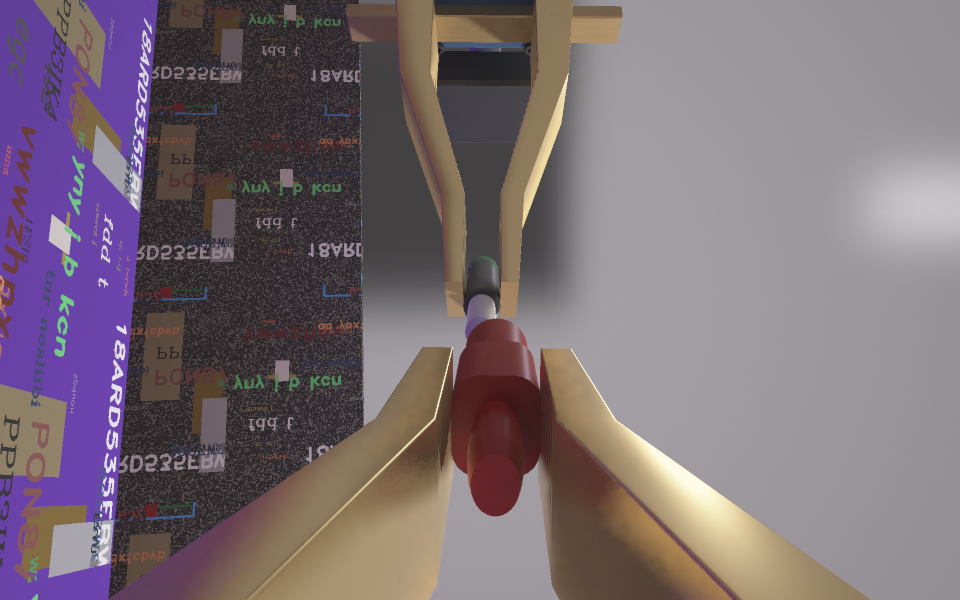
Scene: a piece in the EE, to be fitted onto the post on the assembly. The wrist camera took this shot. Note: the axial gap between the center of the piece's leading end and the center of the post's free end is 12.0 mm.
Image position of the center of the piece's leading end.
[496, 347]
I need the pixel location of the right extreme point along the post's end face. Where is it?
[490, 333]
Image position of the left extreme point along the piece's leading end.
[466, 347]
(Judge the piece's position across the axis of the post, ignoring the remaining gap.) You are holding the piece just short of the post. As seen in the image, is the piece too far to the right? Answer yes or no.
Yes
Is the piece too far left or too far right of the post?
right
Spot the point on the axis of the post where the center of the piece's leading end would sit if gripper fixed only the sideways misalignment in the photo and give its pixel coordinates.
[480, 348]
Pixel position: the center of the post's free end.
[480, 333]
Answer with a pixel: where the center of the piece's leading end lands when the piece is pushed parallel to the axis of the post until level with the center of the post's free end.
[495, 333]
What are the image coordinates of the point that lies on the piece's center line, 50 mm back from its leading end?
[495, 446]
